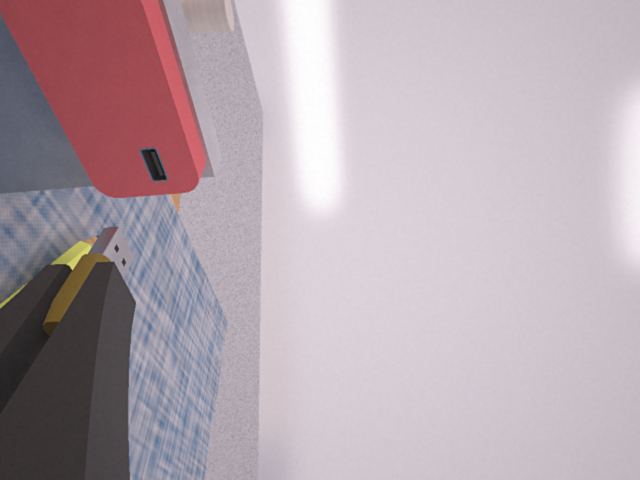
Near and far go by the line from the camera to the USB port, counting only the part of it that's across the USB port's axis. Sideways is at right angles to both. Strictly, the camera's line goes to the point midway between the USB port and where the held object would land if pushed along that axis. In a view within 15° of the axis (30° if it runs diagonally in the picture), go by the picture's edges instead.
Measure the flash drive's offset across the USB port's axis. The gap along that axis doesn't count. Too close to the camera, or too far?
Too far.
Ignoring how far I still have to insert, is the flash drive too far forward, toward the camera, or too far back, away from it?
It's too far back.
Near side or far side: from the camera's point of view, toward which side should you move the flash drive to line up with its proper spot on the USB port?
Near side
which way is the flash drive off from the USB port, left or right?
right
